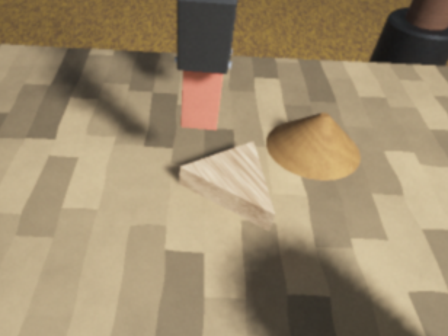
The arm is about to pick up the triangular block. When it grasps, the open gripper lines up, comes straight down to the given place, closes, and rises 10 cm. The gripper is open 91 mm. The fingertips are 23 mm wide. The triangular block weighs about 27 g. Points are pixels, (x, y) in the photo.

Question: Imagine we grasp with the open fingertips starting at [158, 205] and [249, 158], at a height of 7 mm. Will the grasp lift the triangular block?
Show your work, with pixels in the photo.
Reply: Way in: a finger hits the triangular block at [247, 143].
Answer: No.
